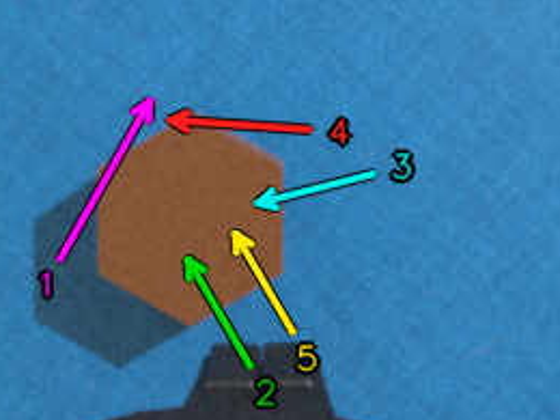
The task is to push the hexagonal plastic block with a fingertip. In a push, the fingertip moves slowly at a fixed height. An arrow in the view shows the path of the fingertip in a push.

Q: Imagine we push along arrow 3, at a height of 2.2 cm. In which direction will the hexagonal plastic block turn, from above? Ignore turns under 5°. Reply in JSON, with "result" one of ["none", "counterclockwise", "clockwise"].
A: {"result": "none"}
